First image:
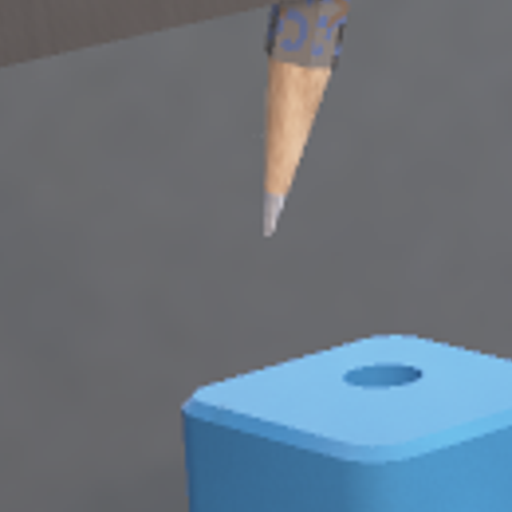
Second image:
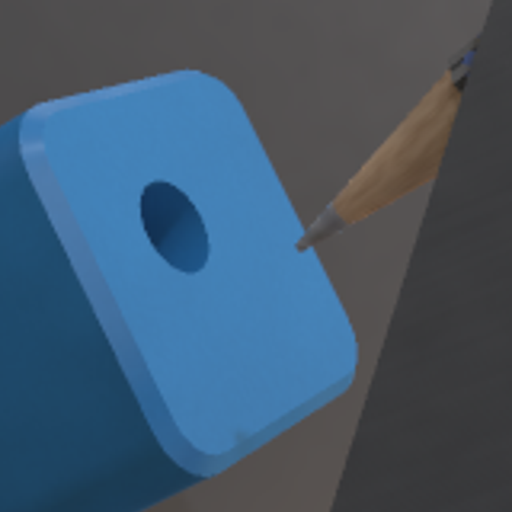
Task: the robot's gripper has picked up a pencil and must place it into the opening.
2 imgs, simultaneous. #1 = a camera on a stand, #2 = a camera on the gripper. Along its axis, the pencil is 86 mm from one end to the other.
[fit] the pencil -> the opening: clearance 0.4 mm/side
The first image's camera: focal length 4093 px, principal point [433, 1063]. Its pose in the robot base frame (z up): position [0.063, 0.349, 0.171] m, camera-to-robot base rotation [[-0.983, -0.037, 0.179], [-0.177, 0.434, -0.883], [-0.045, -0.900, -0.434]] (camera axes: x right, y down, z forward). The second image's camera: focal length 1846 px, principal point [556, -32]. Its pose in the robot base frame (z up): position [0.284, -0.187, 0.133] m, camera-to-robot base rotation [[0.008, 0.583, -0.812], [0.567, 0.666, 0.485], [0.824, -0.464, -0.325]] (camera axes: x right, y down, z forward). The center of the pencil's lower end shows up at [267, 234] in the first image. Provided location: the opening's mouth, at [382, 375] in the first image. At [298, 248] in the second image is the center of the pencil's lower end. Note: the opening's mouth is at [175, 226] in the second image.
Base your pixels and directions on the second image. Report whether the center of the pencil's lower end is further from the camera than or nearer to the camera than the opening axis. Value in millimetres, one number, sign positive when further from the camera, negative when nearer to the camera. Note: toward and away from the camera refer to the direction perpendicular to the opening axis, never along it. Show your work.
The second image: leading end at [298, 248], opening at [175, 226]
The first image: leading end at [267, 234], opening at [382, 375]
Let g be the gap along the axis, d the offset away from the second image's camera, and s the offset downward in the second image
s ≈ 6.9 mm
In the second image it looks 8.1 mm out along the axis: 0.84 g + 0.54 d - 0.01 s = 8.1
In the first image it looks 16.7 mm out along the axis: 0.96 g - 0.2 d - 0.2 s = 16.7
Solving: g = 16.6 mm, d = -10.7 mm
Answer: -10.7

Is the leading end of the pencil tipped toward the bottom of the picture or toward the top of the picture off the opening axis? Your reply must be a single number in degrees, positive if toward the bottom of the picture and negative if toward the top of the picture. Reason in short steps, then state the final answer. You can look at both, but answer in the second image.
Leading end at [298, 248]
10 mm back along its center line: [386, 176]
If it were straight, that would be at [391, 198]
The difference has a component of 21.2 px toward the top of the picture
At about 11.93 px/mm, that's 21.2 / 11.93 = 1.8 mm
Its rear end leans asin(1.8 / 10) = 10° that way, so its leading end points toward the bottom of the picture
Answer: 10

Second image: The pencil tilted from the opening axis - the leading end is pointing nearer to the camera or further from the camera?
nearer
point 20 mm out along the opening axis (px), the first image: [374, 206]
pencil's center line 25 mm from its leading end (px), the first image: [307, 19]
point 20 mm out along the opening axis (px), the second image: [342, 133]
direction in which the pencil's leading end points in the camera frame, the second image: [-0.76, 0.63, 0.16]
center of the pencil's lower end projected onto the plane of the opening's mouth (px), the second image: [151, 326]
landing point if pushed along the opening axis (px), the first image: [276, 374]
